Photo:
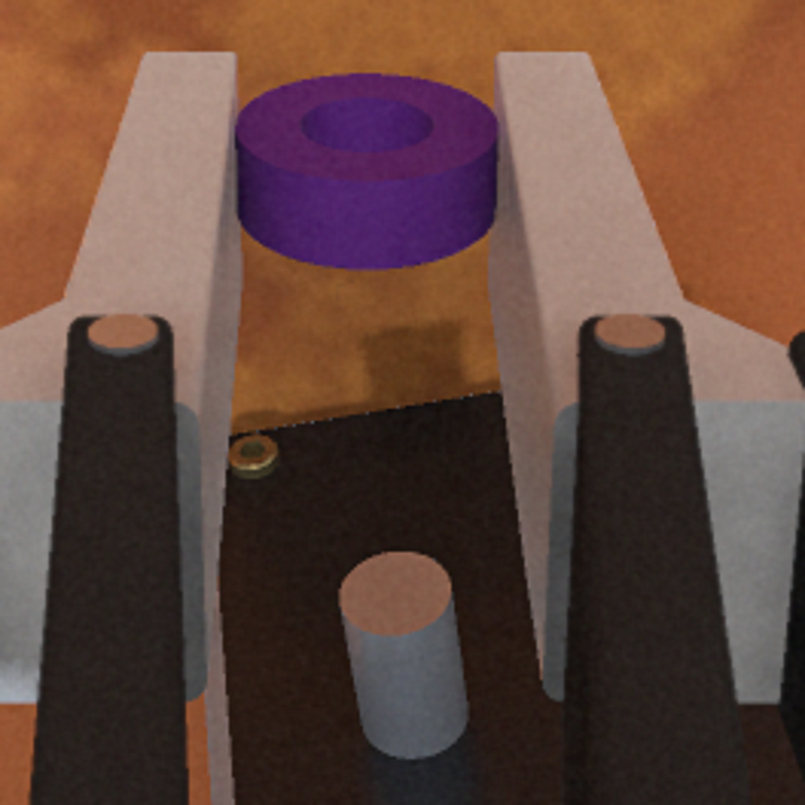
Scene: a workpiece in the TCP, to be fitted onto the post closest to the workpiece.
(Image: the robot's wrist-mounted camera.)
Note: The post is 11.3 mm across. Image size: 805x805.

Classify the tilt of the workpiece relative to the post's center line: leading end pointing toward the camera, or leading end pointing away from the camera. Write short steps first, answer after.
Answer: If it were straight, the workpiece would be seen about 53° from end-on
It's seen about 64° from end-on
Its back end leans 64 - 53 = 11° away from the camera, so its leading end points toward the camera
Answer: Toward
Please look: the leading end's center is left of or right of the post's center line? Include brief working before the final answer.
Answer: Leading end at [366, 210], post at [395, 592]
Gap along the axis ≈ 46.9 mm
Pushed straight on, it lands at [421, 581]
Its miss has a component of 28.0 px right
Scale that way ≈ 9.99 px/mm
Offset = 28.0 / 9.99 = 2.8 mm
Answer: Right
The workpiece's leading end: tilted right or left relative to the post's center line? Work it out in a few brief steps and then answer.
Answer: Leading end at [366, 210]
10 mm back along its center line: [366, 107]
If it were straight, that would be at [352, 118]
The difference has a component of 16.2 px right
At about 11.6 px/mm, that's 16.2 / 11.6 = 1.4 mm
Its back end leans asin(1.4 / 10) = 8° that way, so its leading end points left
Answer: Left
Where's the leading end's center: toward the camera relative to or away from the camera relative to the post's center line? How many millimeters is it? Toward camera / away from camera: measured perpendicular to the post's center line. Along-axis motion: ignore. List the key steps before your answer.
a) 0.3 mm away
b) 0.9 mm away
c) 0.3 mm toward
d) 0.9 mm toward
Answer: Leading end at [366, 210], post at [395, 592]
Gap along the axis ≈ 46.9 mm
Pushed straight on, it lands at [421, 581]
Its miss has a component of 6.8 px away from the camera
Scale that way ≈ 7.4 px/mm
Offset = 6.8 / 7.4 = 0.9 mm
Answer: b
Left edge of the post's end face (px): [339, 601]
